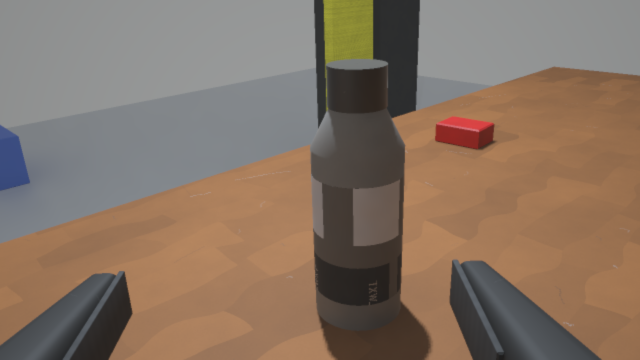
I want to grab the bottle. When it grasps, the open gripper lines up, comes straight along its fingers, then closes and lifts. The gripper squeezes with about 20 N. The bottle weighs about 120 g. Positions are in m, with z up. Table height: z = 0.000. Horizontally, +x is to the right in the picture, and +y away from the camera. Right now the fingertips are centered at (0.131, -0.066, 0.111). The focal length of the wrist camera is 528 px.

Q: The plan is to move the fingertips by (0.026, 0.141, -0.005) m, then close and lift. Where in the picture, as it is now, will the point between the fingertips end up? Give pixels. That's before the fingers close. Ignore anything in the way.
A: (364, 119)

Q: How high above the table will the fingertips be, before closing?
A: 0.106 m

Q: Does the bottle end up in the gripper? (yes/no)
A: no
